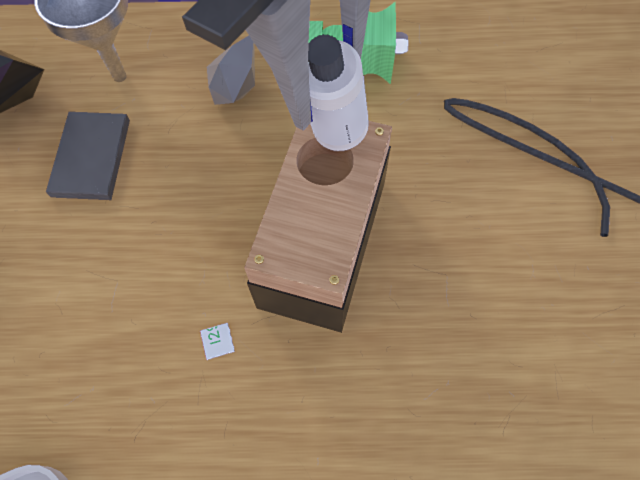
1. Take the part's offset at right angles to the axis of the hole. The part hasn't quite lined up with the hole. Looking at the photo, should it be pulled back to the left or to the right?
It should be pulled back to the left.
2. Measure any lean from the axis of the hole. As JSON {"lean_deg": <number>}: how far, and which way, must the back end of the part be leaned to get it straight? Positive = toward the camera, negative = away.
{"lean_deg": -10}
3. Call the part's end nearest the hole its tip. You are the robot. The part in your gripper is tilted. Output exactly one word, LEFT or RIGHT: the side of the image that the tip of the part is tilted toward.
RIGHT
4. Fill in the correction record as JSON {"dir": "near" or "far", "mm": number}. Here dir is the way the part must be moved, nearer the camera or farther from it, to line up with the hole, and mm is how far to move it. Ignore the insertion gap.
{"dir": "near", "mm": 14.3}
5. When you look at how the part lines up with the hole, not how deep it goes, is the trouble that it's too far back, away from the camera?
Yes
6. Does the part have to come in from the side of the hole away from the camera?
Yes
